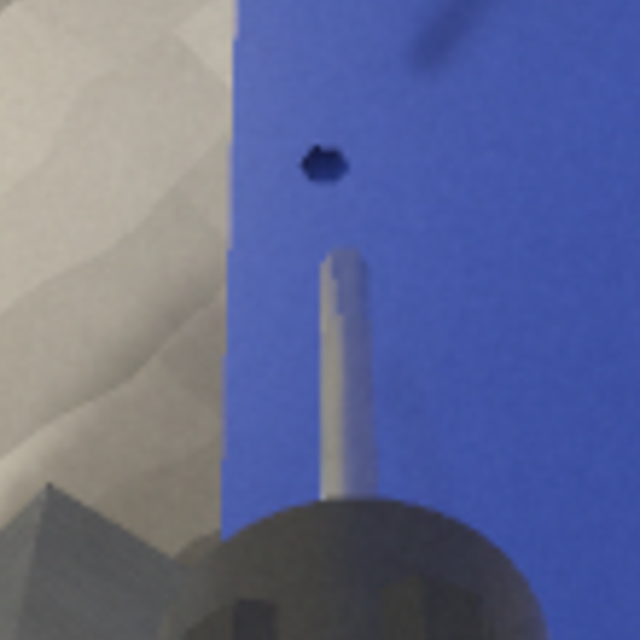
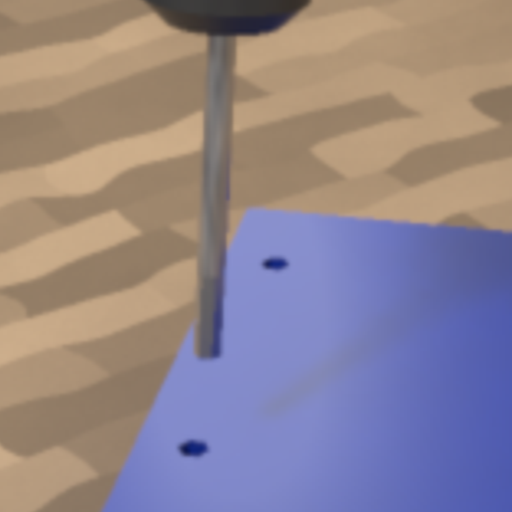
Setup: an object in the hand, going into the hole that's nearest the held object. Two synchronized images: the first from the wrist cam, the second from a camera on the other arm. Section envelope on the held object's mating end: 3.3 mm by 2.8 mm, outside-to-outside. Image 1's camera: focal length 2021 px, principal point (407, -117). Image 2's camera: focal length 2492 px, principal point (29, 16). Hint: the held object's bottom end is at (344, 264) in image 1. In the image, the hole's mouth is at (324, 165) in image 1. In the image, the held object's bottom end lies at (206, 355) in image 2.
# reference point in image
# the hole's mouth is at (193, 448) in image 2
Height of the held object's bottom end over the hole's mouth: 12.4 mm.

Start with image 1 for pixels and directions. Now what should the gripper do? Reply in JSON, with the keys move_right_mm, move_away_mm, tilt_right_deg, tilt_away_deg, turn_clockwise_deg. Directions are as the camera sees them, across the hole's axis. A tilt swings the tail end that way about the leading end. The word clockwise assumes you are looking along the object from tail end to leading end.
{"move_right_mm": -1.8, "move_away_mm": 0.6, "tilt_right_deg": -2, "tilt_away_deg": 11, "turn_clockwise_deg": 3}
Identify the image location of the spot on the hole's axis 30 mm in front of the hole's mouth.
(305, 449)
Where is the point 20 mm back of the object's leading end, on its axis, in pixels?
(348, 421)
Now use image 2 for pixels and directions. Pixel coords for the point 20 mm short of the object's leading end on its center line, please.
(214, 188)
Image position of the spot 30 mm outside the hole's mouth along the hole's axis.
(184, 220)
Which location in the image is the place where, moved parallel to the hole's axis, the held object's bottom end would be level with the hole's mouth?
(210, 447)
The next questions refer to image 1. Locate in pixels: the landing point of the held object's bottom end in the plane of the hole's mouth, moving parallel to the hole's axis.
(349, 160)
